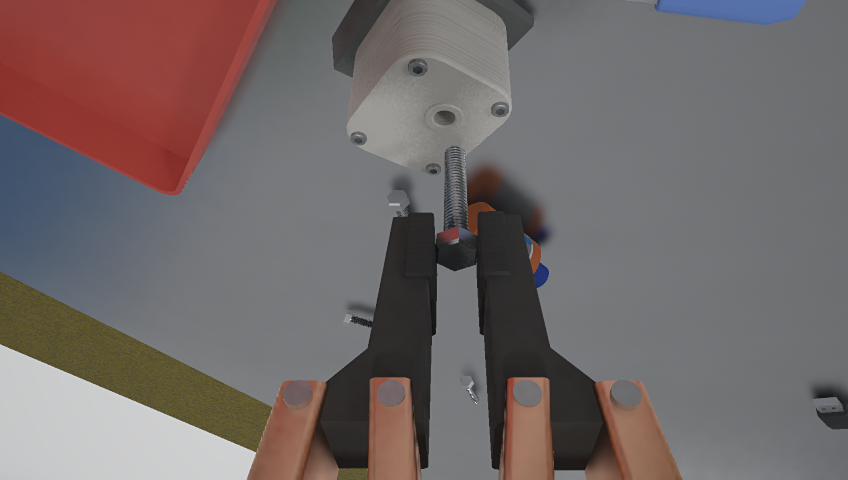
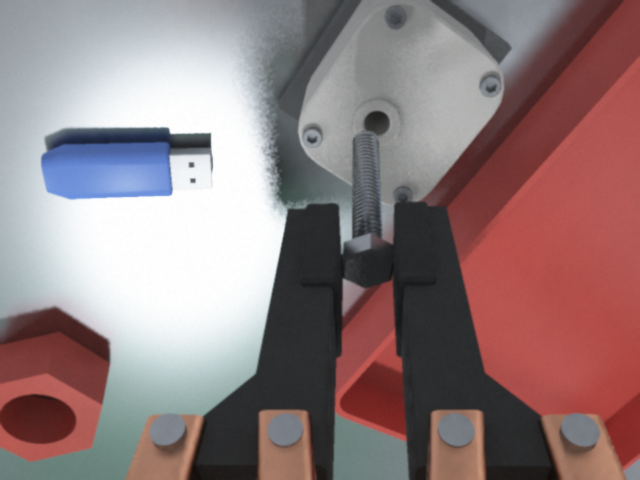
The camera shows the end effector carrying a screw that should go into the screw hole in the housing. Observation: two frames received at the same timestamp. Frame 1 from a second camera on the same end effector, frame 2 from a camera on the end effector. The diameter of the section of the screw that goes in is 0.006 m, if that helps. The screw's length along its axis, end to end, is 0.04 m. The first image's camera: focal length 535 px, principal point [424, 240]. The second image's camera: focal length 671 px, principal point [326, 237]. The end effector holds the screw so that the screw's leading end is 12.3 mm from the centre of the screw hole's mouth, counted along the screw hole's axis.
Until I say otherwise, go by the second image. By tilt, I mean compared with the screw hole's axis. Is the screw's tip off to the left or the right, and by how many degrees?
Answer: The right, 2°
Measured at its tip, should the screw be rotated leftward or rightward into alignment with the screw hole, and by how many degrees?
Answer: Leftward, 2°
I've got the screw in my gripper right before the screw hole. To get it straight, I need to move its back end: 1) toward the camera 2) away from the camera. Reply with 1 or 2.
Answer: 1
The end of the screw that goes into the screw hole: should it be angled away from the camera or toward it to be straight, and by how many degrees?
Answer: Away from the camera, 17°
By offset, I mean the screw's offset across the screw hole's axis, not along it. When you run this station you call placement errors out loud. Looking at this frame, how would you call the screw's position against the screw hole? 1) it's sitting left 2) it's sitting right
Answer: 1
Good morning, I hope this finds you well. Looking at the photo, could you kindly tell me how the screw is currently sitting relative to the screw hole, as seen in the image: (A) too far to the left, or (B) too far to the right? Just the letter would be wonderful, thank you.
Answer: A
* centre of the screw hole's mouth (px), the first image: [444, 119]
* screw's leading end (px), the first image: [454, 153]
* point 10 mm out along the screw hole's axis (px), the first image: [444, 146]
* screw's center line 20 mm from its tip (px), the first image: [455, 199]
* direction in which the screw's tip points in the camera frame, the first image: [0.03, -0.70, 0.72]
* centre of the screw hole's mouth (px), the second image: [377, 124]
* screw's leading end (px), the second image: [365, 140]
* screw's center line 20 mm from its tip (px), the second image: [366, 199]
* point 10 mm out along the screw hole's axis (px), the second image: [378, 137]
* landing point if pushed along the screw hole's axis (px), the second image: [364, 123]
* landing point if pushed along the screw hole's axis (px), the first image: [454, 119]
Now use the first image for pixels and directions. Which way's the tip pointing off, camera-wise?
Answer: Away from the camera.
